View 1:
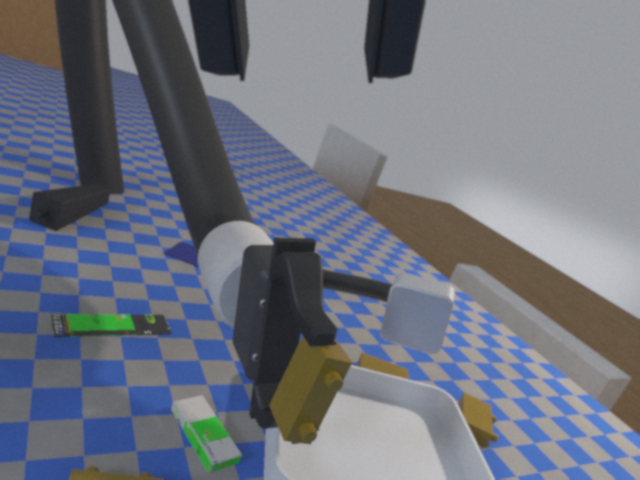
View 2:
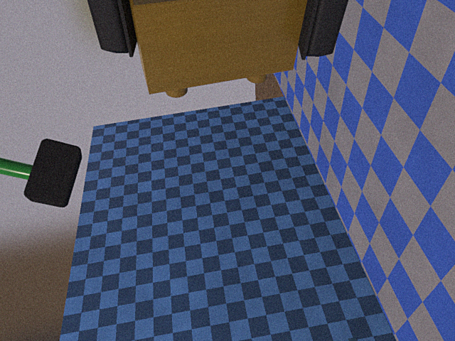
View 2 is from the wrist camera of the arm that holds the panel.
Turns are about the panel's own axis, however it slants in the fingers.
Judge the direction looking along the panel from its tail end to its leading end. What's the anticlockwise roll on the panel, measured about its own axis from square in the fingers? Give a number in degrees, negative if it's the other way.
16

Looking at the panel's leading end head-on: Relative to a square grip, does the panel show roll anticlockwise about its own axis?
no

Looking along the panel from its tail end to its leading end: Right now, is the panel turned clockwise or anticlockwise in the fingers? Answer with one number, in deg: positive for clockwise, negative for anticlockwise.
-16

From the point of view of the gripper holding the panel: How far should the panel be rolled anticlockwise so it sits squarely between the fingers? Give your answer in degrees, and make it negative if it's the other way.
-16

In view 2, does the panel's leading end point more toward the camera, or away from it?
away
